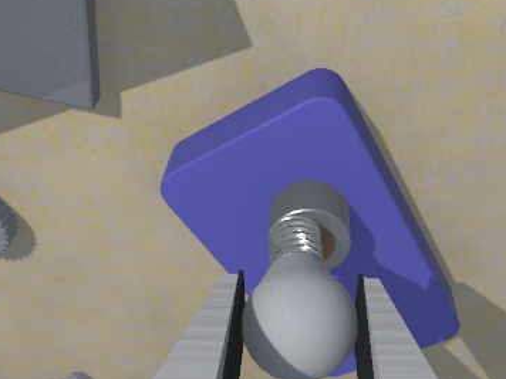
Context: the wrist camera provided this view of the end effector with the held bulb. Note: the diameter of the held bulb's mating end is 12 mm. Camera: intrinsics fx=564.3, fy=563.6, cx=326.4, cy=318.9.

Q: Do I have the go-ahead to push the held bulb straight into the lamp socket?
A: Not yet. Tilt the held bulb's back end 4° left and 7° closer to the camera, pivoting on its leading end. Shift the held bulb 3.5 mm right and 5.9 mm farther from the camera. Then push it straight in.

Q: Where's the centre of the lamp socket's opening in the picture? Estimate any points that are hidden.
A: [309, 244]

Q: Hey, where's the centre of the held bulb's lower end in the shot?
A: [294, 233]

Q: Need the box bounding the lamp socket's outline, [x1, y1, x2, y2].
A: [283, 223, 335, 264]

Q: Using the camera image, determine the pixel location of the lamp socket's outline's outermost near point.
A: [310, 223]

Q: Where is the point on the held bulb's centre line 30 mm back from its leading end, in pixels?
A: [301, 340]

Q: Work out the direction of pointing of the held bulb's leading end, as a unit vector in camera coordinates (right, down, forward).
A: [-0.08, -0.80, 0.60]

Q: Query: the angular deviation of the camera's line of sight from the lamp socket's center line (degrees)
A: 39°

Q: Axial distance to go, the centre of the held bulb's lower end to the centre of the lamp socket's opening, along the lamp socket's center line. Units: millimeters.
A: 3.4 mm

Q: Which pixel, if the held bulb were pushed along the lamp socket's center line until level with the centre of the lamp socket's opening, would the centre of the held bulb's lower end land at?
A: [295, 223]
